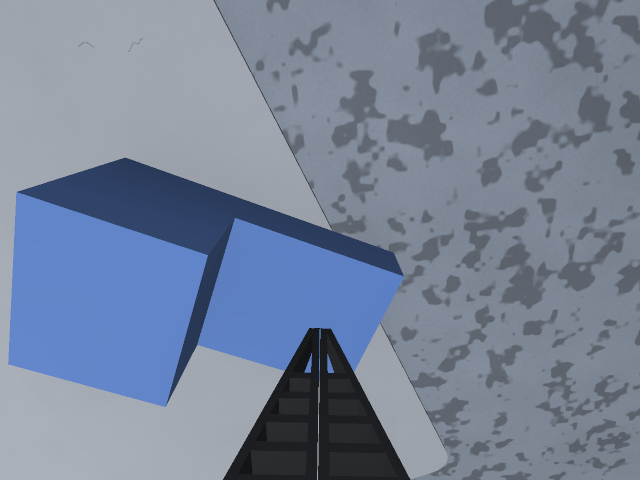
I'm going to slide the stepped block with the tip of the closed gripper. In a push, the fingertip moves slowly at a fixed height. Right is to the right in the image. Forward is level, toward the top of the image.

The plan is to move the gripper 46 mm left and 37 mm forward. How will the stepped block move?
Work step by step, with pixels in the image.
The push goes from (319, 335) to (149, 221).
In the image, it goes mostly left.
The center of mass is at (203, 281). Projected to the push's height, it's at (195, 294).
The push's line passes above the center of mass.
Pushing left, above the center of mass, turns it counterclockwise.
Answer: It slides, and turns counterclockwise by about 20° (seen from above).

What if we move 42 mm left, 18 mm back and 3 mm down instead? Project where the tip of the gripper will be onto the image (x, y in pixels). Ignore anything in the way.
(193, 374)
